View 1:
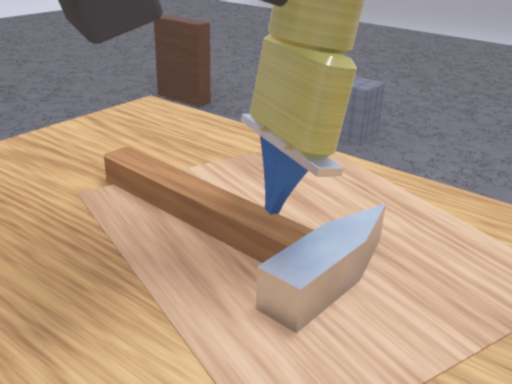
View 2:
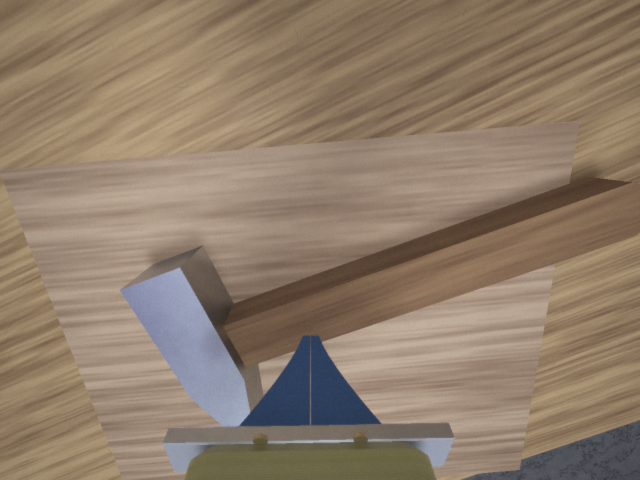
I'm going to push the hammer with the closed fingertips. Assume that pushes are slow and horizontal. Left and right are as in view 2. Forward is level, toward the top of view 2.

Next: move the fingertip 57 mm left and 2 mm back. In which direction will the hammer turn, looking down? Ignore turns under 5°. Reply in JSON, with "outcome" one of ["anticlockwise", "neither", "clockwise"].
{"outcome": "neither"}

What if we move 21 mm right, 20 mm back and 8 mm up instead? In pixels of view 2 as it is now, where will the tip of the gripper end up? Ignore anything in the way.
(351, 381)

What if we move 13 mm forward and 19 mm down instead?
(310, 299)

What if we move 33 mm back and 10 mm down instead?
(311, 377)
